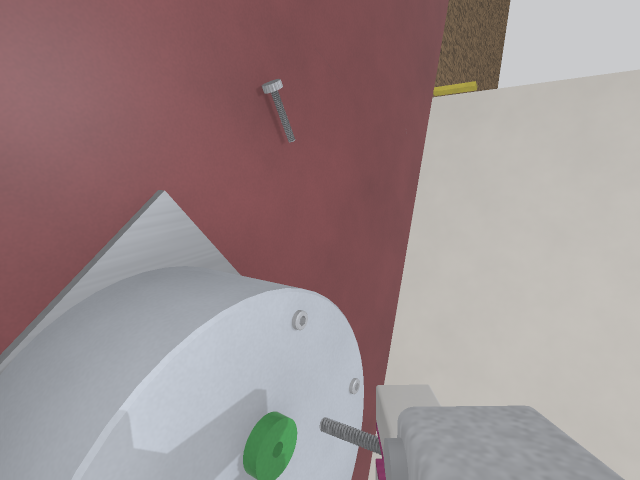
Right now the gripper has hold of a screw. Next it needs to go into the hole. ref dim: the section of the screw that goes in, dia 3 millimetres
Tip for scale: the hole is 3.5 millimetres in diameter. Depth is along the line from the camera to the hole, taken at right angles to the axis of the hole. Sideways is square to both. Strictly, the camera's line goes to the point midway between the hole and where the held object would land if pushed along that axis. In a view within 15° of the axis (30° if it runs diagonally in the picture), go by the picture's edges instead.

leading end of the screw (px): x=323, y=424
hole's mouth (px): x=277, y=449
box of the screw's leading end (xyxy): [319, 416, 326, 431]
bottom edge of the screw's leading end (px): x=320, y=431
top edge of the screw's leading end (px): x=325, y=416
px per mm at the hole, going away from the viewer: 2.4
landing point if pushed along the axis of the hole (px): x=291, y=409
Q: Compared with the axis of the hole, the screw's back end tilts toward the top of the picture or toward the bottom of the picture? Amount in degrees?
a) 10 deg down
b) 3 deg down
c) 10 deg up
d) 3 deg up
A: d
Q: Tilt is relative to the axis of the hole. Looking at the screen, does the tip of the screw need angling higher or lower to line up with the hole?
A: Higher
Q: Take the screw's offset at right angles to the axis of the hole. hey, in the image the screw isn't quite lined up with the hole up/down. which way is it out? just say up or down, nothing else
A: up
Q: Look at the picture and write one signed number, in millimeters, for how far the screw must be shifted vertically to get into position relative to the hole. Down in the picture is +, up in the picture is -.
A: +8.6 mm
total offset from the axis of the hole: 0.0087 m
